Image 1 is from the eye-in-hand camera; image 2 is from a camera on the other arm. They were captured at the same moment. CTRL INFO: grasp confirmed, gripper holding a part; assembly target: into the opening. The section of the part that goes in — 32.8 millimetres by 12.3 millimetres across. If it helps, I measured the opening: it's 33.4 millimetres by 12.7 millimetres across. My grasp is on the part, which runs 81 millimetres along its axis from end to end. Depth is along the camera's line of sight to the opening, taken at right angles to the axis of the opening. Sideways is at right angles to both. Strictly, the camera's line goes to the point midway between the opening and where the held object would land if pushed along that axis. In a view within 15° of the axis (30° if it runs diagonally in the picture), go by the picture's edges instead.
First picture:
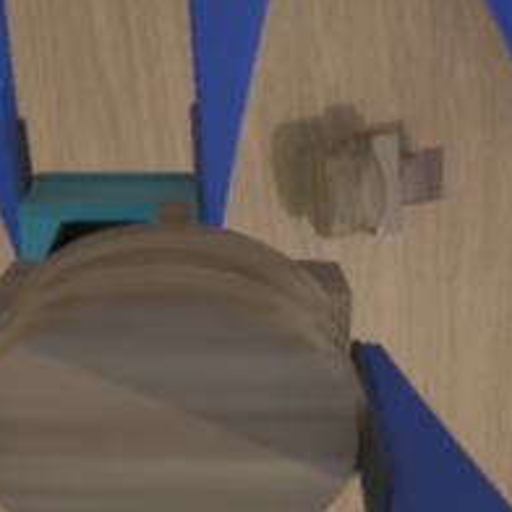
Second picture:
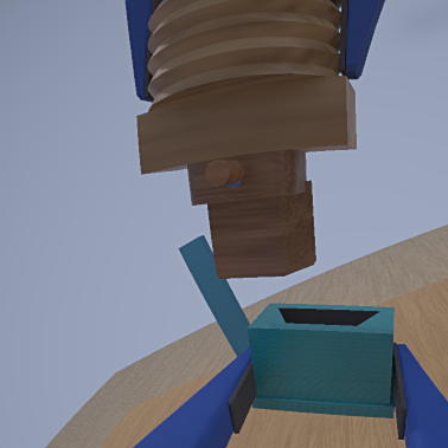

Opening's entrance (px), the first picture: [105, 245]
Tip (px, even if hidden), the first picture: [180, 253]
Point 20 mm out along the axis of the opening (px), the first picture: [91, 274]
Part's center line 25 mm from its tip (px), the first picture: [176, 293]
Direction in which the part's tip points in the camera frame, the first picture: [-0.02, -0.42, 0.91]
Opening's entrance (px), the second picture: [324, 316]
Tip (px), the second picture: [257, 271]
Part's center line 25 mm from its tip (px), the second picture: [249, 186]
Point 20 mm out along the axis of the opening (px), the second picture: [323, 251]
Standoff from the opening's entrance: 0.0146 m
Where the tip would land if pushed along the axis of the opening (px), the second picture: [261, 318]
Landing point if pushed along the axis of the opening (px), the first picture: [185, 234]
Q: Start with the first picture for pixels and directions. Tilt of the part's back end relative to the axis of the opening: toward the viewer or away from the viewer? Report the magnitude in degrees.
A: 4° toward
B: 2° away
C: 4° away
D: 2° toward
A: D
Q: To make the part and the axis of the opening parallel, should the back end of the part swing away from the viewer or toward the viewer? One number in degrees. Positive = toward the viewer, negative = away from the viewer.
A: -2
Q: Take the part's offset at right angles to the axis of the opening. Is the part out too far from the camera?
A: No
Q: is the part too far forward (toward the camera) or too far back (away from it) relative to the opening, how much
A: too far forward, 9.4 mm
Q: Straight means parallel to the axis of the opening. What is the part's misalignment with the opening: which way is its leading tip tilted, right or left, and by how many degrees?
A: Left, 2 degrees
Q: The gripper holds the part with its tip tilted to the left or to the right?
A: The tip is tilted to the left.
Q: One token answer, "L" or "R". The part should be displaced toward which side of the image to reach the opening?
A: L
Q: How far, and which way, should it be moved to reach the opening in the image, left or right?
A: 16.7 mm left
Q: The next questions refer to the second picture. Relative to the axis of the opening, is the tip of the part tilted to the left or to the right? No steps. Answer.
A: Right
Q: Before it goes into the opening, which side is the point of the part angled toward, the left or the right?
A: It's angled toward the right.
